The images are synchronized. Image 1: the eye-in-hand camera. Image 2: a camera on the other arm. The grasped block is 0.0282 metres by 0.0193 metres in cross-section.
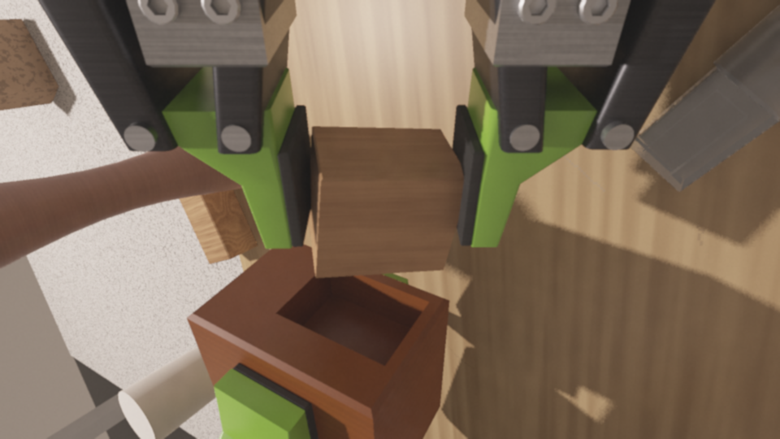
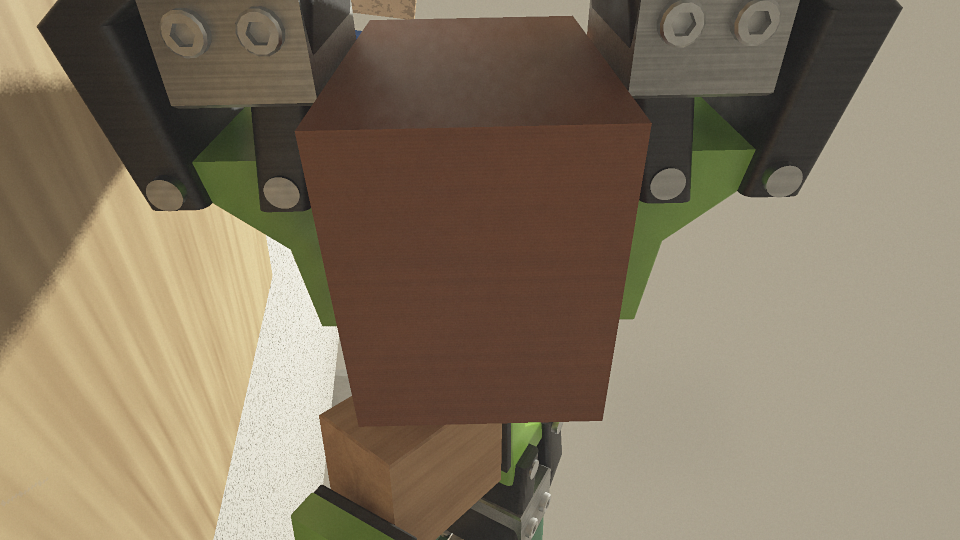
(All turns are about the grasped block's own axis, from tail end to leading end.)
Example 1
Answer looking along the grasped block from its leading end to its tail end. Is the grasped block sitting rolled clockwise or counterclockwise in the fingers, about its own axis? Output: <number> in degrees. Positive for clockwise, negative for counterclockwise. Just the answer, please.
11.1
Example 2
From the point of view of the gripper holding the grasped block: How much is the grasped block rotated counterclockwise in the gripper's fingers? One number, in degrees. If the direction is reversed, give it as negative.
11.1
